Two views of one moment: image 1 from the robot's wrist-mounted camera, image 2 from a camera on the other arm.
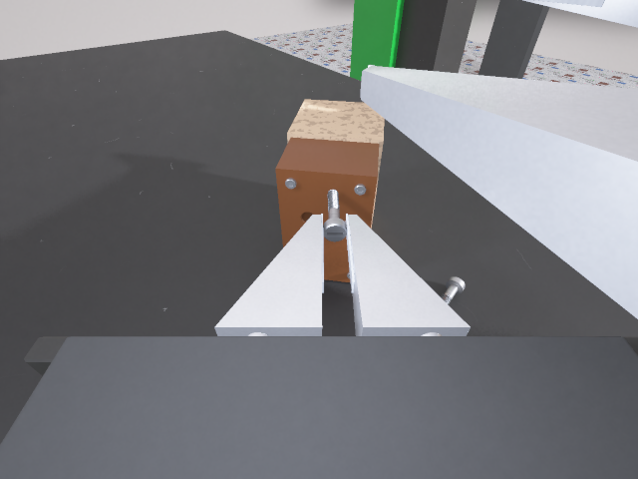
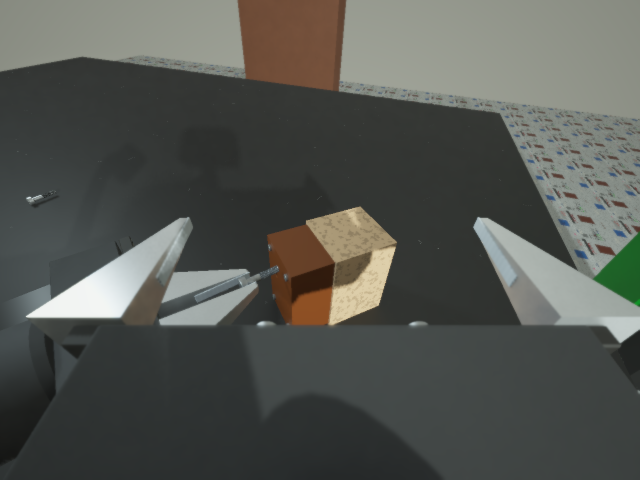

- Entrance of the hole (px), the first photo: x=308, y=218
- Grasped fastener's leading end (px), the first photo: x=332, y=193
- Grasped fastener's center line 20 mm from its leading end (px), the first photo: x=334, y=229
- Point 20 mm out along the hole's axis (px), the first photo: x=298, y=252
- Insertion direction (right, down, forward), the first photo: [0.15, -0.66, 0.73]
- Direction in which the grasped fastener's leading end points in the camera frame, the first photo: [0.00, -0.68, 0.74]
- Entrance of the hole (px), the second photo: x=275, y=272
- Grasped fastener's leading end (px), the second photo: x=277, y=268
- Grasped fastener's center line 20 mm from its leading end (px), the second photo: x=244, y=284
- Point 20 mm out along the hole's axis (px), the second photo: x=243, y=283
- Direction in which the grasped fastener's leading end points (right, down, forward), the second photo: [0.81, -0.36, 0.46]
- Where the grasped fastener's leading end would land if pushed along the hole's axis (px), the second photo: x=280, y=267
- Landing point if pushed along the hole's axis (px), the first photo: x=333, y=190
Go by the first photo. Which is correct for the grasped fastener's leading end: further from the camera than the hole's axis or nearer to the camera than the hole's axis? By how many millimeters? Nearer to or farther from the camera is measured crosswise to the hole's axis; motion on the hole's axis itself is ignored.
Nearer, 15.7 mm
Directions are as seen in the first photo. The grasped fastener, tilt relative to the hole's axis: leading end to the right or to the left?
Left
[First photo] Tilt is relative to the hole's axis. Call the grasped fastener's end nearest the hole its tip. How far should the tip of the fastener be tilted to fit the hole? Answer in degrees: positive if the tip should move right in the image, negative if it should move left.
+8.8°
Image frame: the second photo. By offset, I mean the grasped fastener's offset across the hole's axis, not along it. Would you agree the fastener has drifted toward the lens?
Yes
